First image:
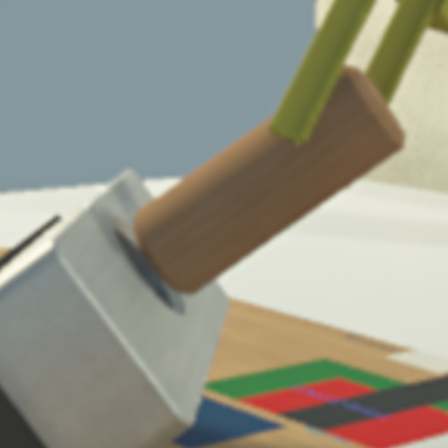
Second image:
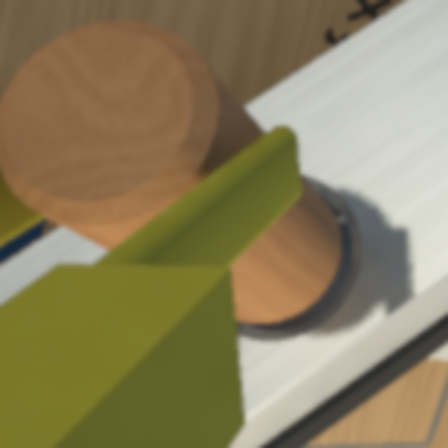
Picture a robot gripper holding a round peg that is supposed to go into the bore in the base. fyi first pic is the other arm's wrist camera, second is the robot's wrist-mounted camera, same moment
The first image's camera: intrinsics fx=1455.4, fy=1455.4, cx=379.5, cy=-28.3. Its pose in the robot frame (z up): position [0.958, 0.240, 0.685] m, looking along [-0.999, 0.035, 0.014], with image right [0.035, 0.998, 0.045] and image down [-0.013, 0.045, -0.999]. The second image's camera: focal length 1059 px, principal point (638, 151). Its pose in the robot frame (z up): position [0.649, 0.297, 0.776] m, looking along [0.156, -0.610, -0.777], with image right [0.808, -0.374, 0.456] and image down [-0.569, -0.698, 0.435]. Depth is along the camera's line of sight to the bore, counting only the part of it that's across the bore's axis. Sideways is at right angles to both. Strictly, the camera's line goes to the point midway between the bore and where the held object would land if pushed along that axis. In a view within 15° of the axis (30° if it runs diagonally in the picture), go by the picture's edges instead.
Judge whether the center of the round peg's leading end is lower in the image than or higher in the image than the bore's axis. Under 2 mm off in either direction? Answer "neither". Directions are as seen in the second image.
neither

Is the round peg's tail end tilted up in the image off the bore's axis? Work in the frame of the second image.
Yes

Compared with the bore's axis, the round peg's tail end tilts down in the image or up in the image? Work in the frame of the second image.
Up
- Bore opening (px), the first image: (148, 265)
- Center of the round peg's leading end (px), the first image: (158, 257)
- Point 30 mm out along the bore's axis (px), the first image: (252, 186)
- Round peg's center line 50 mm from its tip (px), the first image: (335, 133)
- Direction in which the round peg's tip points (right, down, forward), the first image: [-0.82, 0.57, 0.03]
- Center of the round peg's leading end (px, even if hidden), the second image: (270, 252)
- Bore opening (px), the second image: (277, 255)
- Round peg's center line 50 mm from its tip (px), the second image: (148, 152)
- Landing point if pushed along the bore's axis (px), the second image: (276, 255)
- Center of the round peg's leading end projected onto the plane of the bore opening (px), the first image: (148, 264)

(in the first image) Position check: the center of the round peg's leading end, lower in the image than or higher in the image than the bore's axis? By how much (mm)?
0 mm
